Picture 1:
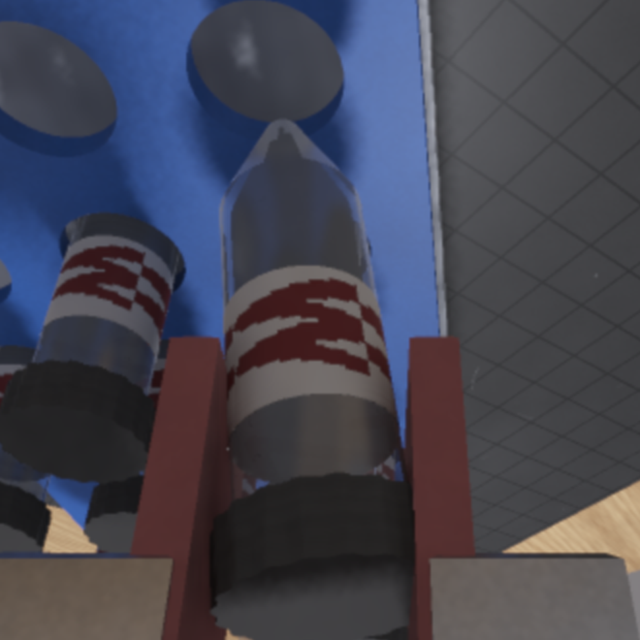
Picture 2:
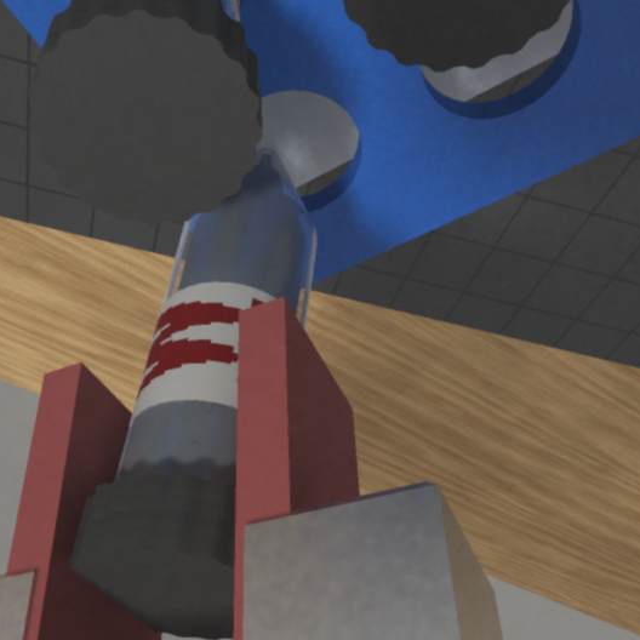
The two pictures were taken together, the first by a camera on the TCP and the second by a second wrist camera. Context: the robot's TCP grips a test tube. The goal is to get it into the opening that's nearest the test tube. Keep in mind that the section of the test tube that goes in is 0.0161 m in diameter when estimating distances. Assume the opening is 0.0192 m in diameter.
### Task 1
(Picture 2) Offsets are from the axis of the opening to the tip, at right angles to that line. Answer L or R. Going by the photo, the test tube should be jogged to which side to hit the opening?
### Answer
R

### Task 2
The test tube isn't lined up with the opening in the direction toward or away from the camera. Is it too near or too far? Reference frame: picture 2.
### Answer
Too near

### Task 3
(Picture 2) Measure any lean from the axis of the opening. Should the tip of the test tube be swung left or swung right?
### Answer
It should be swung left.

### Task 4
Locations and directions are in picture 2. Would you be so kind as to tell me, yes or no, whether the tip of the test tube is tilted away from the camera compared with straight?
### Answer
No

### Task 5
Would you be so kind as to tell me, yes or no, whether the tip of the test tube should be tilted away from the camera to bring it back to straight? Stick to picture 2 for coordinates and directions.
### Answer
Yes

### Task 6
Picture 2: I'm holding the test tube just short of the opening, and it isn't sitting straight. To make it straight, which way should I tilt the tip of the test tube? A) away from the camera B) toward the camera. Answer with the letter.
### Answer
A
